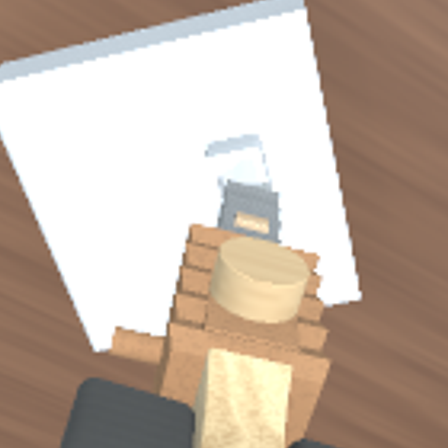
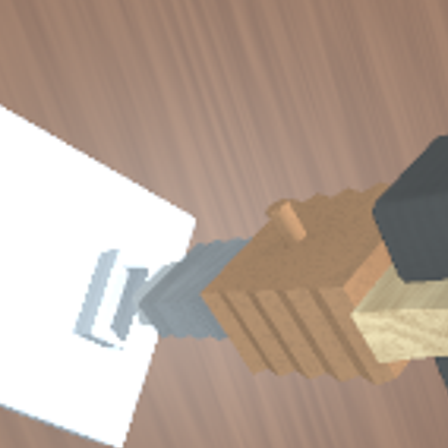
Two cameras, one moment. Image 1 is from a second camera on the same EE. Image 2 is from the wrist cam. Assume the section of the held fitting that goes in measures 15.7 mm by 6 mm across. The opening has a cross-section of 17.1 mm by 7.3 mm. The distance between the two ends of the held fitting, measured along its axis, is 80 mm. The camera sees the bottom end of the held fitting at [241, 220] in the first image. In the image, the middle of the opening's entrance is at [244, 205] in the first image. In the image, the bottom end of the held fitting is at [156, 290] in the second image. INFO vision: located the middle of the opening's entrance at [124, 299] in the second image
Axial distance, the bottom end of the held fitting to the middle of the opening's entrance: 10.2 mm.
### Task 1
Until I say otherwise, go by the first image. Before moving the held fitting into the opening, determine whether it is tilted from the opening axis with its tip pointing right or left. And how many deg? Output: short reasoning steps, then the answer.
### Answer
Tip at [241, 220]
50 mm back along its center line: [226, 396]
If it were straight, that would be at [230, 400]
The difference has a component of 3.9 px left
At about 8.4 px/mm, that's 3.9 / 8.4 = 0.5 mm
Its tail end leans asin(0.5 / 50) = 1° that way, so its tip points right
Answer: 1° right
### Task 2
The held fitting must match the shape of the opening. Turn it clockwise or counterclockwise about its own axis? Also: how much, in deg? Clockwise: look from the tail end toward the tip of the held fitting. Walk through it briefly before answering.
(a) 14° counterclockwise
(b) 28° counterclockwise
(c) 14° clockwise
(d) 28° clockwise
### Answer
Across its tip, its midline runs from [224, 216] to [257, 224]
Matched to the opening, that would run from [224, 223] to [257, 216]
So it's rolled about 28° clockwise
Answer: b
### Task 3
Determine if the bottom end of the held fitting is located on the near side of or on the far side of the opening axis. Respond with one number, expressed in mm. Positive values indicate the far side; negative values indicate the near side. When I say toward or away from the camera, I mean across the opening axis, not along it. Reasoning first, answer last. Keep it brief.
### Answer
The first image: tip at [241, 220], opening at [244, 205]
The second image: tip at [156, 290], opening at [124, 299]
Let g be the gap along the axis, d the offset away from the first image's camera, and s the offset to the right in the first image
s ≈ -0.4 mm
In the first image it looks 2.5 mm out along the axis: 0.41 g + 0.91 d = 2.5
In the second image it looks 6.4 mm out along the axis: 0.55 g - 0.54 d + 0.63 s = 6.4
Solving: g = 10.3 mm, d = -1.9 mm
Answer: -1.9
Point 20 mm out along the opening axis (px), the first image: [241, 257]
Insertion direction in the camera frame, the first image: [-0.02, -0.59, 0.81]
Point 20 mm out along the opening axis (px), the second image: [183, 298]
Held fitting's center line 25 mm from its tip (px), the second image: [240, 286]
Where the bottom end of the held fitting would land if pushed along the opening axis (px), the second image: [128, 291]
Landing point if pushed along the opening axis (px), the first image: [242, 195]
